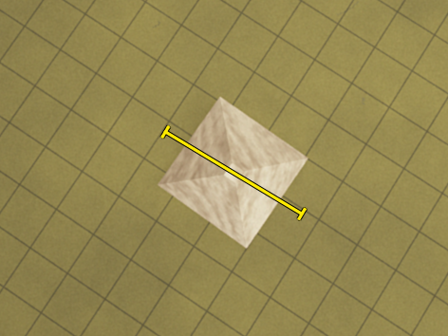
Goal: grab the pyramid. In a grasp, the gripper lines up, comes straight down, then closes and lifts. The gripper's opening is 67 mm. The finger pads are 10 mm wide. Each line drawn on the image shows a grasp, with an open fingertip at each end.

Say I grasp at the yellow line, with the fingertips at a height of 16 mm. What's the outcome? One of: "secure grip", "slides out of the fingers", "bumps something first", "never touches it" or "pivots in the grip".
slides out of the fingers
